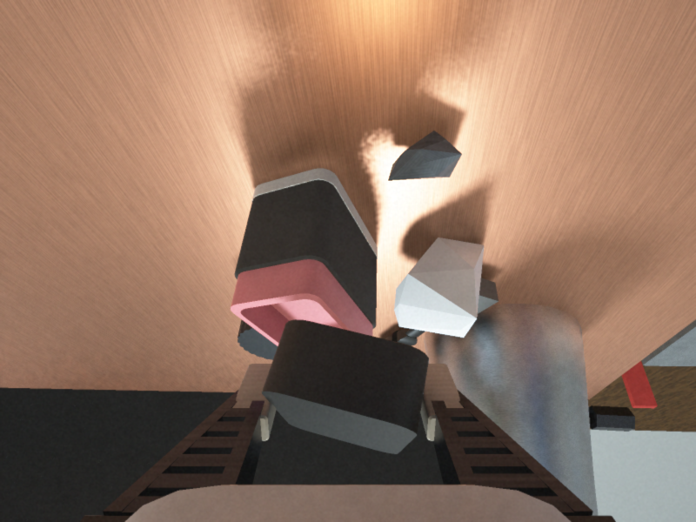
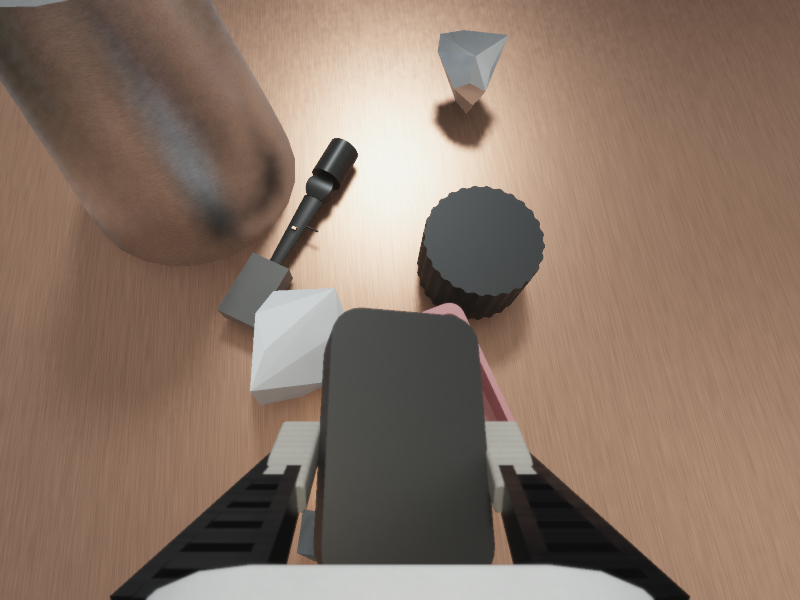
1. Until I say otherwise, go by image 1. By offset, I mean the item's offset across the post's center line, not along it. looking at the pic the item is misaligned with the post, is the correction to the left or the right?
to the left

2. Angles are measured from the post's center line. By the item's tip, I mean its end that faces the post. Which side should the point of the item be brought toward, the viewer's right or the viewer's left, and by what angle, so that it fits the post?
The viewer's left, 11°

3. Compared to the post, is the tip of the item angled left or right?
Right.

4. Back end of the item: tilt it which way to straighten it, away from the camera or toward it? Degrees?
Toward the camera, 5°

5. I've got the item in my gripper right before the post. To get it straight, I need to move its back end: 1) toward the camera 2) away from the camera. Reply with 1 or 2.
1

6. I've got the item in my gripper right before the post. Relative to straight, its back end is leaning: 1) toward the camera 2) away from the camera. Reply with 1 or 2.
2

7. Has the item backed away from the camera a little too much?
No

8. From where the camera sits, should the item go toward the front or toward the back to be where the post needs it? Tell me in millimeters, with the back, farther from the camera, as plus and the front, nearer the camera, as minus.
+15 mm
